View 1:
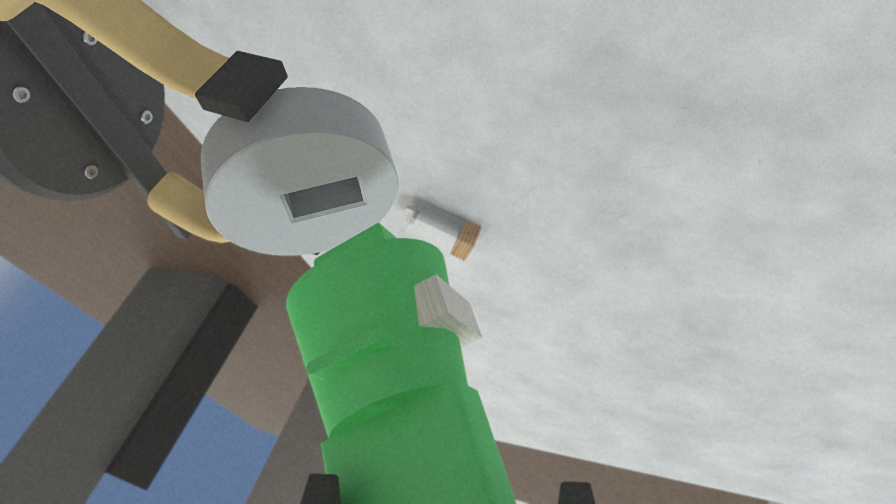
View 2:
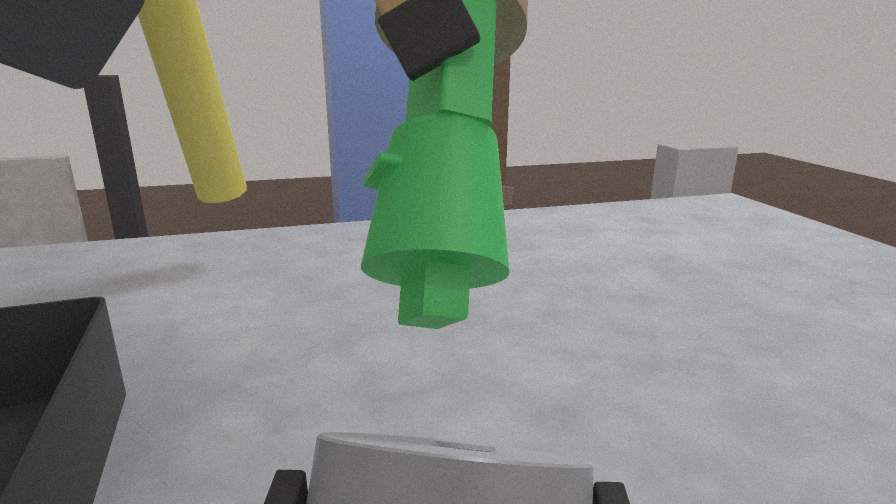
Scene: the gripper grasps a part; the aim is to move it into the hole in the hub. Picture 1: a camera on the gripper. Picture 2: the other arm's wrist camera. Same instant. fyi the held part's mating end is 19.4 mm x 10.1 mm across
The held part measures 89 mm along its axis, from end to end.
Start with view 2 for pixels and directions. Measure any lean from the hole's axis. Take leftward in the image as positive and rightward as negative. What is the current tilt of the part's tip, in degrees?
-2.3°
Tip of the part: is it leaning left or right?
Right.
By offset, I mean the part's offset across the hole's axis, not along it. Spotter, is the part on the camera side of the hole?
No
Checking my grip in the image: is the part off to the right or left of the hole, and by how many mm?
Left, 9 mm
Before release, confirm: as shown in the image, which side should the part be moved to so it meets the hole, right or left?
Right
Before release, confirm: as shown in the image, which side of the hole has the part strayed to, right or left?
Left
